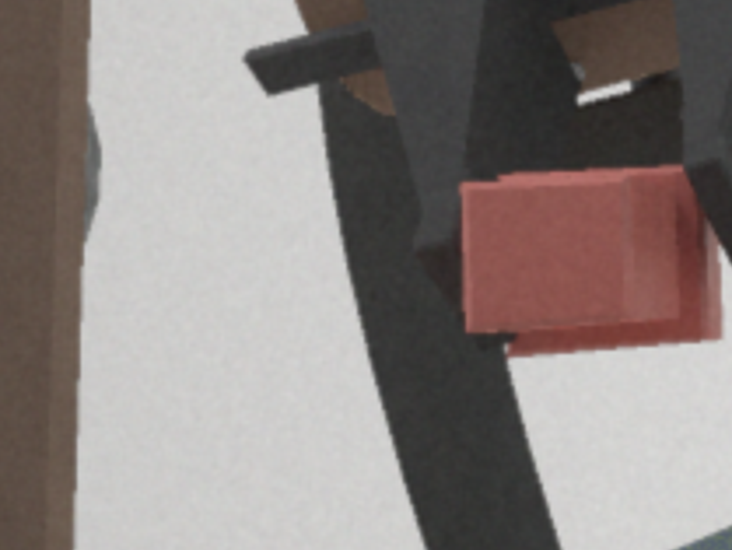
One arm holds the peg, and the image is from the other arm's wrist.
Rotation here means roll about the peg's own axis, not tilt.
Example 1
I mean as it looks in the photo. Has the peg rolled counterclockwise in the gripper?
no
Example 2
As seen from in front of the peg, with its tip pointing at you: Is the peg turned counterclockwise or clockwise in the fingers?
clockwise
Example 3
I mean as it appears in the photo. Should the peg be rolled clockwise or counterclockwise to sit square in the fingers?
counterclockwise
